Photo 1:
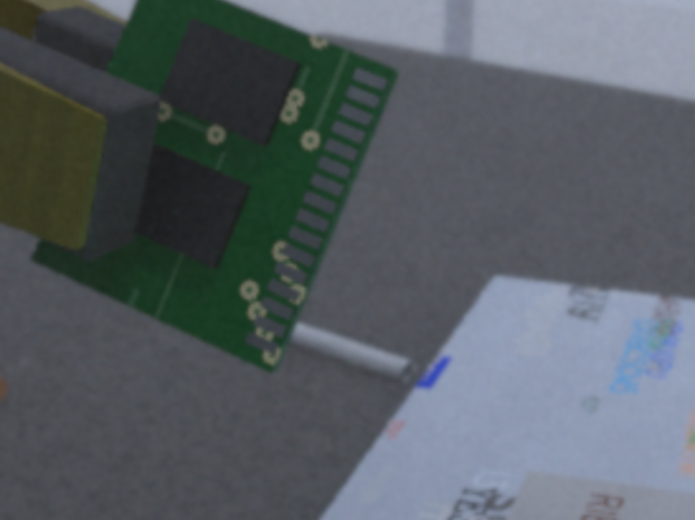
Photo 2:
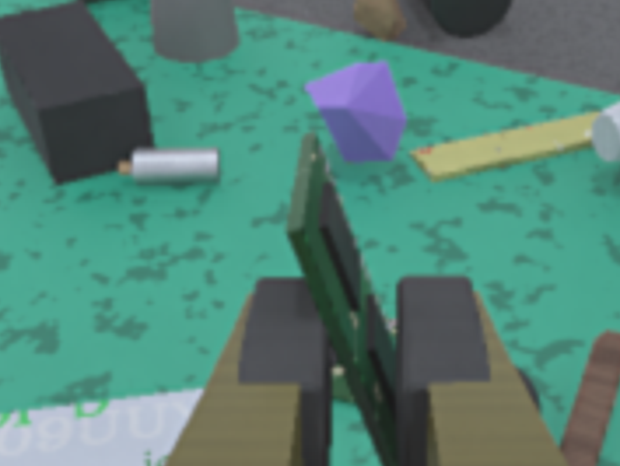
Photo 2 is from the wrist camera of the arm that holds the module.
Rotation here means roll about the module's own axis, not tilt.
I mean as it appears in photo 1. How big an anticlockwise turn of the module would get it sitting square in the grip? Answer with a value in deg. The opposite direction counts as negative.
19

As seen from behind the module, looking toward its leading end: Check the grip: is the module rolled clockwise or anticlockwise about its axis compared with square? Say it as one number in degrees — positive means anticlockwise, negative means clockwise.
19

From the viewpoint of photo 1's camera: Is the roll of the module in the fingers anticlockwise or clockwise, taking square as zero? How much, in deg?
clockwise, 19°
